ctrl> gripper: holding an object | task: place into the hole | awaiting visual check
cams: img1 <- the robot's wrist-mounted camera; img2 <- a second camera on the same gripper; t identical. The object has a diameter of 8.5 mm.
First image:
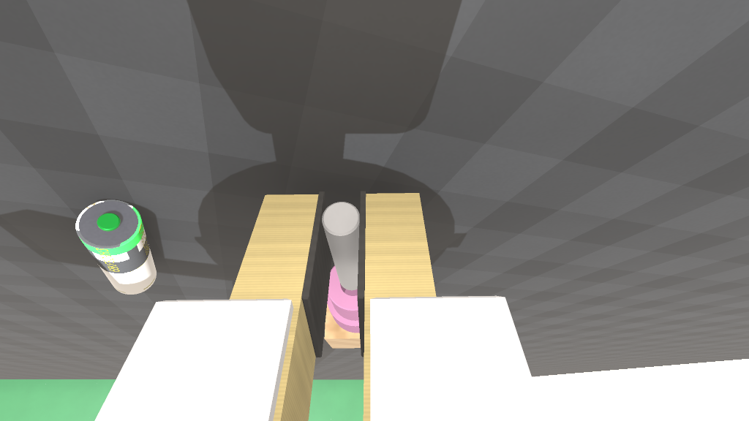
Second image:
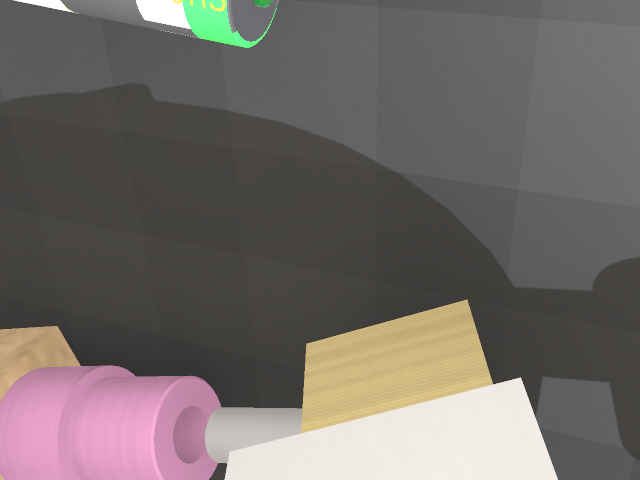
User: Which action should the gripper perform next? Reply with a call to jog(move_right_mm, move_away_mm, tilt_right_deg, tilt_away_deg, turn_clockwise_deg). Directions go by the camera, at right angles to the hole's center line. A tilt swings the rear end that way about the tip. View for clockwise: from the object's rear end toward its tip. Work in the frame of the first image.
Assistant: jog(0.1, 0.0, 0, 0, 0)
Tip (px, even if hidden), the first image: (352, 278)
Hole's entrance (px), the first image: (353, 282)
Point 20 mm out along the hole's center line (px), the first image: (349, 263)
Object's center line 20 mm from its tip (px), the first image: (348, 257)
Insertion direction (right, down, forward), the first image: [0.00, 0.46, 0.89]
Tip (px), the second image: (219, 434)
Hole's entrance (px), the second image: (191, 434)
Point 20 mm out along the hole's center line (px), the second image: (297, 437)
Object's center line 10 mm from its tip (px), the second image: (272, 436)
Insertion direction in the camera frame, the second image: [-0.88, 0.10, 0.47]
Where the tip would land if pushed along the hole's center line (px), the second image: (191, 433)
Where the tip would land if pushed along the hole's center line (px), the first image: (353, 282)
